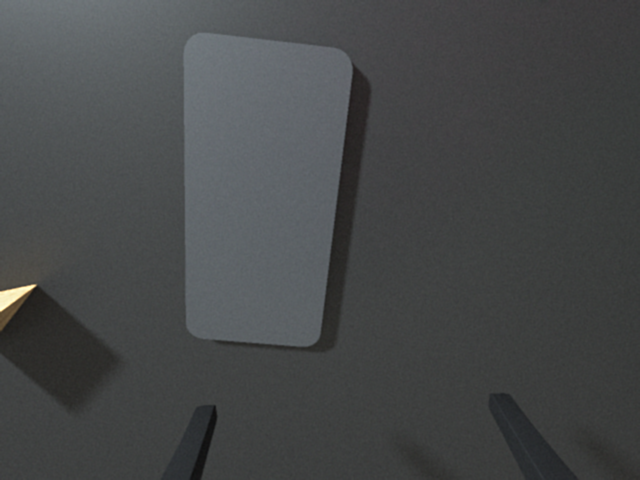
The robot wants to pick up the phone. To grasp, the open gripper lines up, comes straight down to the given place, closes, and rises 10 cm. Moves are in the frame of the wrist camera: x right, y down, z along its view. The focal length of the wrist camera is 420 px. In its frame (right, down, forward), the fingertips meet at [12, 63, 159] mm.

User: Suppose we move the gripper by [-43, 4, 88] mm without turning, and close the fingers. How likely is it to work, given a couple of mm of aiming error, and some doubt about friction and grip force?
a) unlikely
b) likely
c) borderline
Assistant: a
